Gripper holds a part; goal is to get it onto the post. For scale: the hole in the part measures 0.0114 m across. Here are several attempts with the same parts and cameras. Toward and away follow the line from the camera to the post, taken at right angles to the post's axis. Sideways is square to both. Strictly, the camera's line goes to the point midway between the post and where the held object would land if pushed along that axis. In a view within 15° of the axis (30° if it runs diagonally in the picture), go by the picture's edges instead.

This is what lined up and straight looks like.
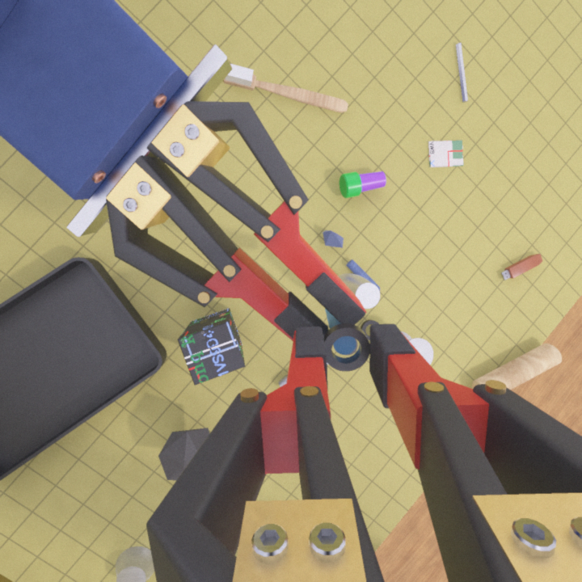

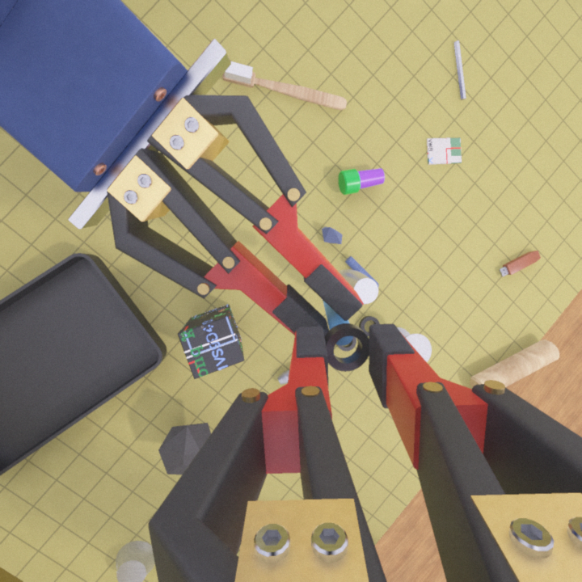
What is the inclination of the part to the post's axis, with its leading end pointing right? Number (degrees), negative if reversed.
-10

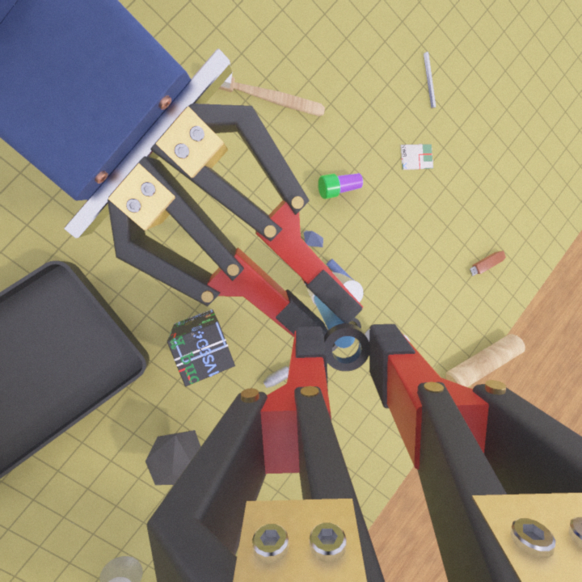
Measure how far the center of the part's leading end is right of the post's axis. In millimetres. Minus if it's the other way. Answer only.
-1.2
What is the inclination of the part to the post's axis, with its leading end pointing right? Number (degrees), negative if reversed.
+3

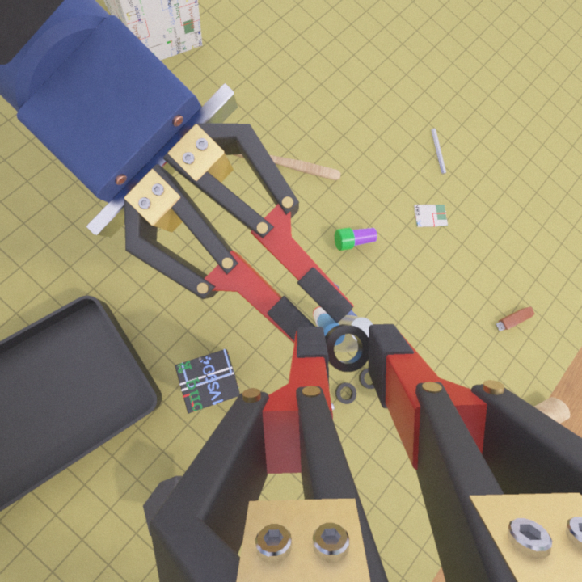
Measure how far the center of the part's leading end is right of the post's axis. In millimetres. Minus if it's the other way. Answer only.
+3.5
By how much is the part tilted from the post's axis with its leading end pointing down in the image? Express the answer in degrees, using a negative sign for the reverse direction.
+1
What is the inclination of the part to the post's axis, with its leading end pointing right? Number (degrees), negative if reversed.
-11

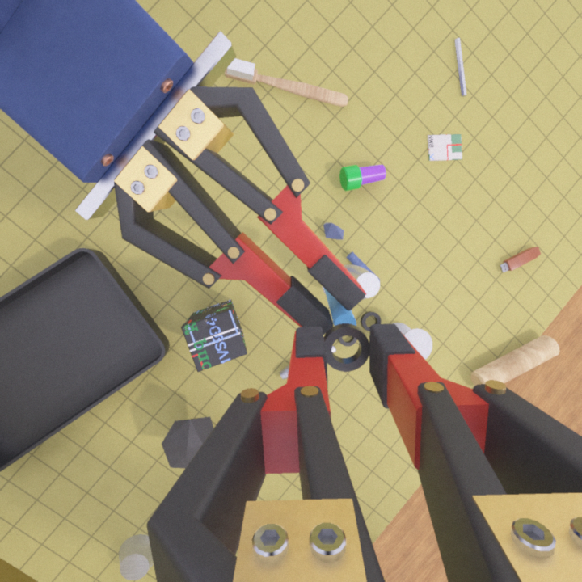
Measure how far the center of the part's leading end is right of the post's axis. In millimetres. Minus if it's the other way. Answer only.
-2.8
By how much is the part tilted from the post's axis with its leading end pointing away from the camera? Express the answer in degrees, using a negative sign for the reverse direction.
+2
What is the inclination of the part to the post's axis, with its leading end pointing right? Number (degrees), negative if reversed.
-2
